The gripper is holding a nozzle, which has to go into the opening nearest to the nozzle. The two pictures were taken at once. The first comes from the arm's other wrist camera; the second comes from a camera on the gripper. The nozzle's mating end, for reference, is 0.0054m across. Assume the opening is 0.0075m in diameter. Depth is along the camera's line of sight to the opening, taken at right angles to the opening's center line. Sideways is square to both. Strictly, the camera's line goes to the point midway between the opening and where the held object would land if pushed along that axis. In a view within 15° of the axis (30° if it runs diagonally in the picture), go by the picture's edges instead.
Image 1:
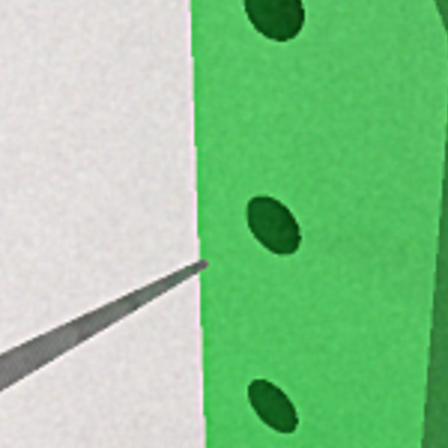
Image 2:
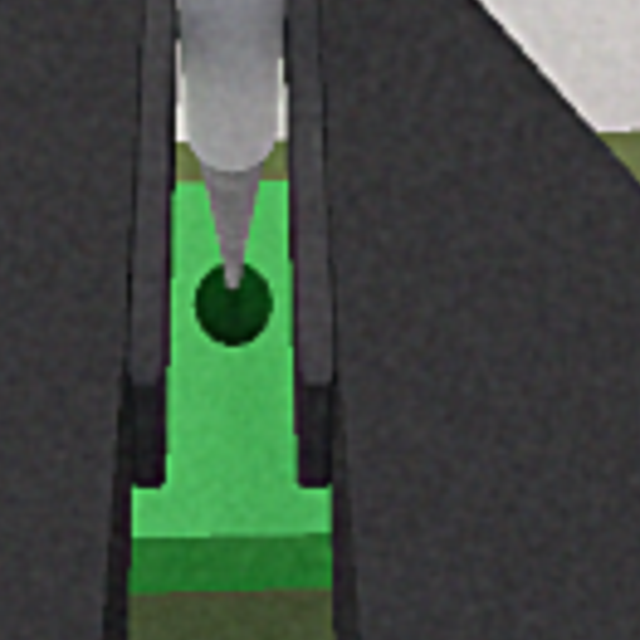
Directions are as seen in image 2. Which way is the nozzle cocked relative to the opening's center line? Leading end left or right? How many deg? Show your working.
Leading end at x=233, y=281
50 mm back along its center line: x=231, y=126
If it were straight, that would be at x=233, y=126
The difference has a component of 1.7 px left
At about 14.2 px/mm, that's 1.7 / 14.2 = 0.1 mm
Its tail end leans asin(0.1 / 50) = 0° that way
Answer: 0 degrees
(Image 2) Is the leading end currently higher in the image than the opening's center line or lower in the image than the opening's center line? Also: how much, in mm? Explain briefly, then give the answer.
Leading end at x=233, y=281, opening at x=233, y=303
Gap along the axis ≈ 10.1 mm
Pushed straight in, it lands at x=232, y=305
Its miss has a component of 1.7 px down in the image
Scale that way ≈ 11.31 px/mm
Offset = 1.7 / 11.31 = 0.2 mm
Answer: Lower, 0.2 mm
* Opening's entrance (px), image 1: x=272, y=225
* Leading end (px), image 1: x=205, y=262
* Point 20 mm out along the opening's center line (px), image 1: x=134, y=299
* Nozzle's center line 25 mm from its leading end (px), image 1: x=24, y=359
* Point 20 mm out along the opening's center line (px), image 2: x=233, y=254
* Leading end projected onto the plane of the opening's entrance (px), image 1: x=273, y=226
